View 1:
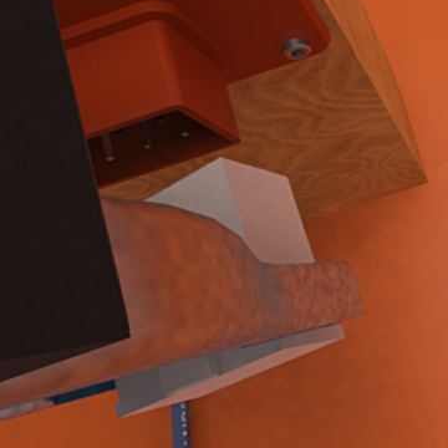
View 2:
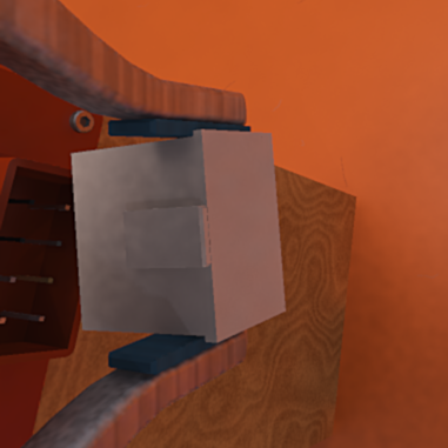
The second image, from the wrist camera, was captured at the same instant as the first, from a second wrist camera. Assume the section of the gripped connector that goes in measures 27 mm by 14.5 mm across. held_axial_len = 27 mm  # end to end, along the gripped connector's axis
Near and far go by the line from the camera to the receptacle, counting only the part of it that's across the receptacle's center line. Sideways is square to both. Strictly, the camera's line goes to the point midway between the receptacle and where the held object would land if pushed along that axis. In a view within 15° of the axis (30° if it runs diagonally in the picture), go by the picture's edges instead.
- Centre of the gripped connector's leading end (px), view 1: (186, 204)
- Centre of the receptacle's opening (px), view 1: (117, 157)
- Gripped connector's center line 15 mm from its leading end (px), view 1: (213, 298)
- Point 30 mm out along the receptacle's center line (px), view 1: (164, 363)
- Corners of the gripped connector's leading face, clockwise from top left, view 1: (79, 236), (220, 155), (286, 175), (160, 242)
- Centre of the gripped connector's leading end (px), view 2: (118, 234)
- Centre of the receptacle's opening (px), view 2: (43, 261)
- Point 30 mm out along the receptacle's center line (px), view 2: (194, 274)
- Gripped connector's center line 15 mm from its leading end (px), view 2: (186, 230)
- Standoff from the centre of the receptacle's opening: 7.8 mm
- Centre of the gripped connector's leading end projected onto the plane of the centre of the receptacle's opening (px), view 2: (84, 232)
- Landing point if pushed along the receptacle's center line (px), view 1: (174, 156)
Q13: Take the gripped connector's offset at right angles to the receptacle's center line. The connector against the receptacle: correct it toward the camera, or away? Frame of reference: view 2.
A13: toward the camera
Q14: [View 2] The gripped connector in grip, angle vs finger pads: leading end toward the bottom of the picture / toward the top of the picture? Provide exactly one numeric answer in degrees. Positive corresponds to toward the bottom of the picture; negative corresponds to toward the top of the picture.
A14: 5
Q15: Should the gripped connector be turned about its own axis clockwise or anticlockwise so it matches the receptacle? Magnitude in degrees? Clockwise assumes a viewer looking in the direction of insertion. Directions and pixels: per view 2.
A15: Clockwise, 14°
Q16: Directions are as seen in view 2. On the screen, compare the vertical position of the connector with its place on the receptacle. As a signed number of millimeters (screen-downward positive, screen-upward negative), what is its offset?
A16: -5.1 mm
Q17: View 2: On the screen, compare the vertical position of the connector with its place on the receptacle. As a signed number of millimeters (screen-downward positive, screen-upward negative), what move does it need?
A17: +5.1 mm
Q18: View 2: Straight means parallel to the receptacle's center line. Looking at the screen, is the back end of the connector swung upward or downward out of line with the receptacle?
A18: upward
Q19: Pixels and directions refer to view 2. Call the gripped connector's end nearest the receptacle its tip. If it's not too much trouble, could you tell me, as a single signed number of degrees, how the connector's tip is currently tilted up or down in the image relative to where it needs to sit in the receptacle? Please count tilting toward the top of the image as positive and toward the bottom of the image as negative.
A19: -4°
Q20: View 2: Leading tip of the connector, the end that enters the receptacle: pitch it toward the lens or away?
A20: Toward the lens
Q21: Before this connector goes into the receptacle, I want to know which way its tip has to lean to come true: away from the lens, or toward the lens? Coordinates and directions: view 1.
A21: Toward the lens
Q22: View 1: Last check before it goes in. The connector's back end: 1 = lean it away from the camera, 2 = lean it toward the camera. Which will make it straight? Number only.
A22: 1
